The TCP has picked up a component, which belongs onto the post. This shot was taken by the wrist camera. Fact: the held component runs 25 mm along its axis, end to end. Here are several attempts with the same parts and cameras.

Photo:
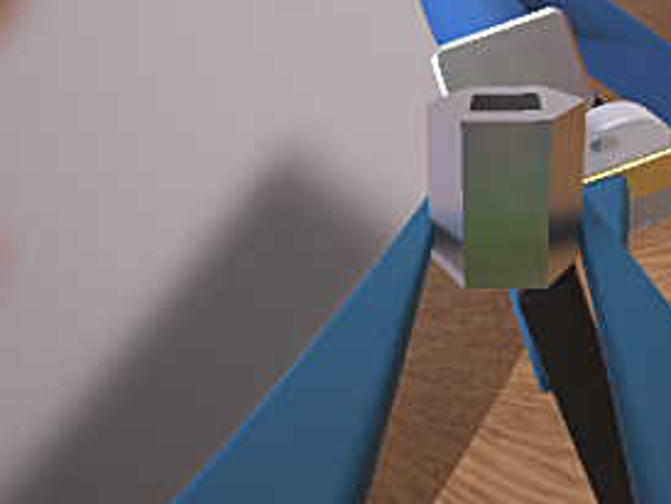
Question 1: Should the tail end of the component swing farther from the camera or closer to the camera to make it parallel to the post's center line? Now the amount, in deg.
2.8° farther
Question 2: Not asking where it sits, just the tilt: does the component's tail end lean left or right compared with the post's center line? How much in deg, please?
17.8° right
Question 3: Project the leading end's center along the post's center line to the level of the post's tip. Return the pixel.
(514, 280)

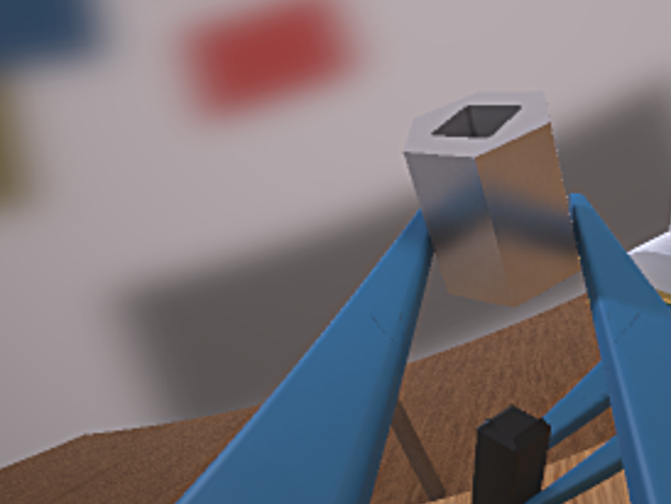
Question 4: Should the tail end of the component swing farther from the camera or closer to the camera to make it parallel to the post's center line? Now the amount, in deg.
9.4° farther
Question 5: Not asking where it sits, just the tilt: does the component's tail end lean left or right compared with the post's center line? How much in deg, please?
14.3° left
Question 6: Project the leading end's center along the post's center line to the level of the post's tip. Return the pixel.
(501, 412)

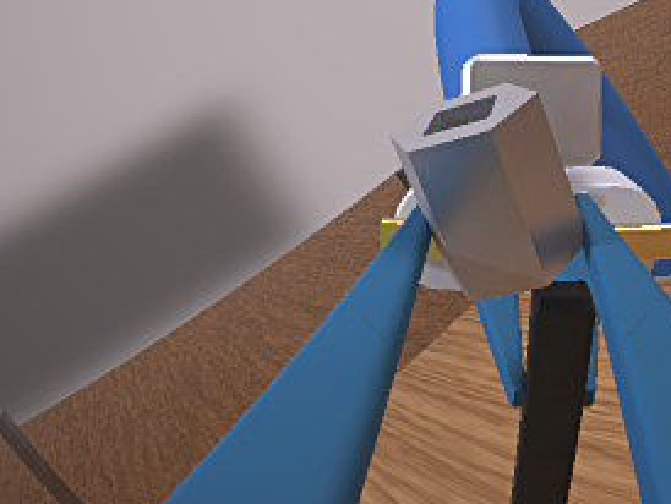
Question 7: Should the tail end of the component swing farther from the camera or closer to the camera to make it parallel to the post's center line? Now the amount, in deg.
9.2° farther
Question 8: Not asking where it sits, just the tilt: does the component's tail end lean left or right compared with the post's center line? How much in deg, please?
20.5° left
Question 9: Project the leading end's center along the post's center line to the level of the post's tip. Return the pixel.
(515, 289)

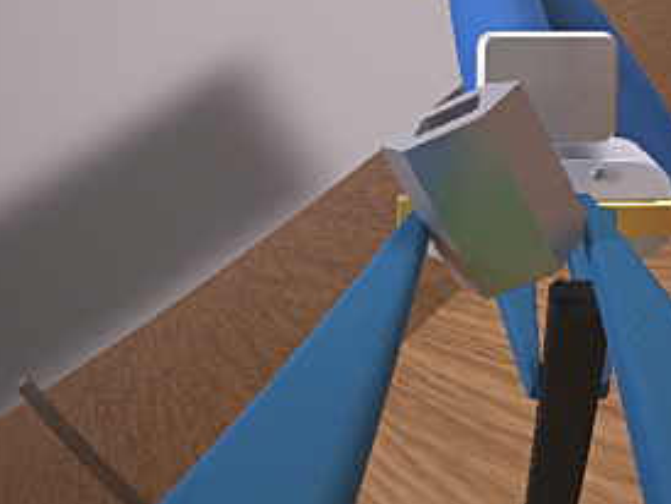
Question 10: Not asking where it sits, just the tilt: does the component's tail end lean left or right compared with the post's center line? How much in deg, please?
27.4° left
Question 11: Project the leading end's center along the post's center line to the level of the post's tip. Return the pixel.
(520, 293)
